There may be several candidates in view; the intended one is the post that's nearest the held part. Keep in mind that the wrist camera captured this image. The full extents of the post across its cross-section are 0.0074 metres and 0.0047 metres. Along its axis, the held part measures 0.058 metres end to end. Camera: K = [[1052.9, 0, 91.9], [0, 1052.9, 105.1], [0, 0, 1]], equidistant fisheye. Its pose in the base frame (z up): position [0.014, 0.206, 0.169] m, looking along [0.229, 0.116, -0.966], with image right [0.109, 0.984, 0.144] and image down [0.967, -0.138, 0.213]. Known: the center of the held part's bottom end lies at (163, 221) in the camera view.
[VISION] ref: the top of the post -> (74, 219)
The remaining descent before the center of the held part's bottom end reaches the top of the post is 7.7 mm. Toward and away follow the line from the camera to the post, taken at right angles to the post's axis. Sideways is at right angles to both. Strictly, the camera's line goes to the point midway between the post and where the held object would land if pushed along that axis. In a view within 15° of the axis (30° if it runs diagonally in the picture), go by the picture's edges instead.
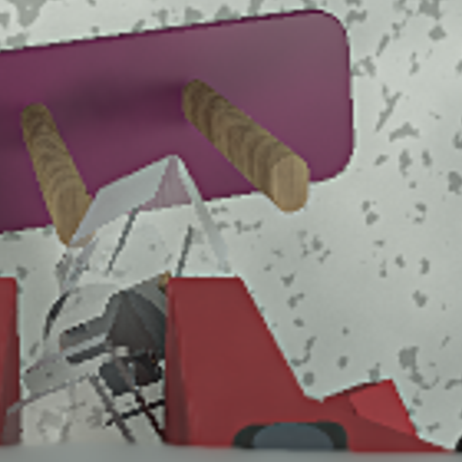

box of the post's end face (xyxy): [53, 189, 95, 248]
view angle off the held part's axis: 23 degrees
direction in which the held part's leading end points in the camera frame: [0.19, -0.27, 0.94]
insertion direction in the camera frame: [-0.14, -0.21, 0.97]
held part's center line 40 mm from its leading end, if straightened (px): (270, 383)
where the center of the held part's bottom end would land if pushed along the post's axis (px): (150, 200)

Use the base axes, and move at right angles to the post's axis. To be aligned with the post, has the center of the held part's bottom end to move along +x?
yes

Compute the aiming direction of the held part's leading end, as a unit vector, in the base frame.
[-0.02, 0.34, -0.94]

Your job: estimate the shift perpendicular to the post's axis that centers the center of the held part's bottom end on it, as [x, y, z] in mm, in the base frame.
[0.9, -9.2, 0.0]

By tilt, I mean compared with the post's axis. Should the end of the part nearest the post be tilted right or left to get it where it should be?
left

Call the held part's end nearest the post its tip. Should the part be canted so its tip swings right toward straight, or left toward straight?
Left

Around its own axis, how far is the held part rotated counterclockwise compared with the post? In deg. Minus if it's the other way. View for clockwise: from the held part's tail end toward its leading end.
23

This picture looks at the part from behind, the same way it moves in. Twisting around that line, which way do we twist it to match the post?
Clockwise.

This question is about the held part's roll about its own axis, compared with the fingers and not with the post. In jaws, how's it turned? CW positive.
-29°

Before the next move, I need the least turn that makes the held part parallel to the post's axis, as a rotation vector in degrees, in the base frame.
[-20, -1, 0]
